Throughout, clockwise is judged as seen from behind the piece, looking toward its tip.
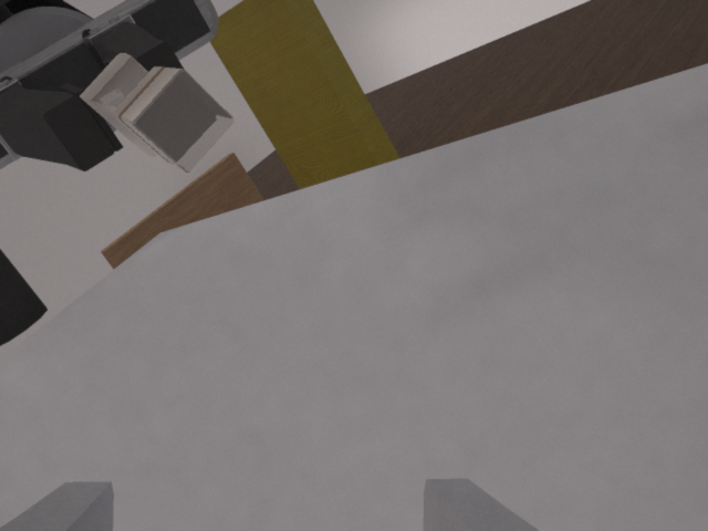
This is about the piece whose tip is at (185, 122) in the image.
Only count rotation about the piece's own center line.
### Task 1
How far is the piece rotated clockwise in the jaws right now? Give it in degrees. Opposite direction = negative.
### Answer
15.4
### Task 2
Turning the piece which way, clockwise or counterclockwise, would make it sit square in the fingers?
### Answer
Counterclockwise
